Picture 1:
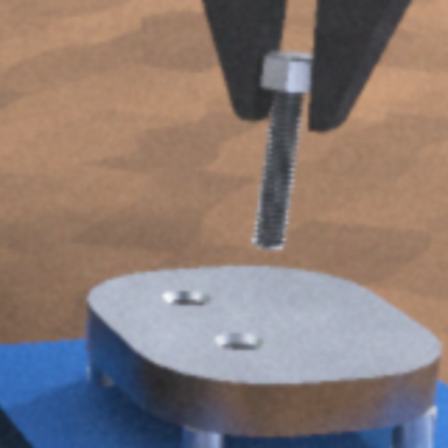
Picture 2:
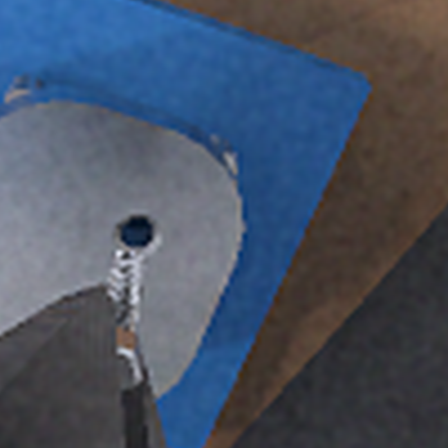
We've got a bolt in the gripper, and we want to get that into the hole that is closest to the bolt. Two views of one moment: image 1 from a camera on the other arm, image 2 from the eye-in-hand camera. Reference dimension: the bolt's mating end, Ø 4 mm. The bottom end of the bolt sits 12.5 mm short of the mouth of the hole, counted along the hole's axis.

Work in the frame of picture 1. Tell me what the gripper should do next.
Tilt the bolt's rear end 3° left and 5° to the near side, pivoting on its tip. Move the bolt 2.4 mm left and 1.1 mm to the far side. Then slide it straight in.
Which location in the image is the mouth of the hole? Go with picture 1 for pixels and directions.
(240, 341)
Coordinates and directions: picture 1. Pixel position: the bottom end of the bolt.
(268, 246)
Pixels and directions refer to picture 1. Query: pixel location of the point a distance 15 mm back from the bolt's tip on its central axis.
(285, 118)
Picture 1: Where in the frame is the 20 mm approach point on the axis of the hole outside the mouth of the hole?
(253, 180)
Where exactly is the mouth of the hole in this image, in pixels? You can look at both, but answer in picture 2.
(137, 236)
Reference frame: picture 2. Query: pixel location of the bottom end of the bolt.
(128, 263)
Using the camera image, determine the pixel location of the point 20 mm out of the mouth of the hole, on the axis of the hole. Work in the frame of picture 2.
(136, 313)
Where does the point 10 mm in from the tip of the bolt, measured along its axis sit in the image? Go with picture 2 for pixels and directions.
(120, 308)
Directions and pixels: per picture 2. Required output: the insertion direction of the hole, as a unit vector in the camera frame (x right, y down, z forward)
[-0.03, -0.51, 0.86]
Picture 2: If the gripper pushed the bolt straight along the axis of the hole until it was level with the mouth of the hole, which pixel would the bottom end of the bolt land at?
(129, 219)
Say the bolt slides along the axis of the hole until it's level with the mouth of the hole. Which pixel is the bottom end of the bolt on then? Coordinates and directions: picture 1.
(259, 346)
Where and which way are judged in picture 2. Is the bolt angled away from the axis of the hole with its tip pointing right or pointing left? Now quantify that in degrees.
5° right
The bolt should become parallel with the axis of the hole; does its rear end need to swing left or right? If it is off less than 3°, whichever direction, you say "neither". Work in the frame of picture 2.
Right
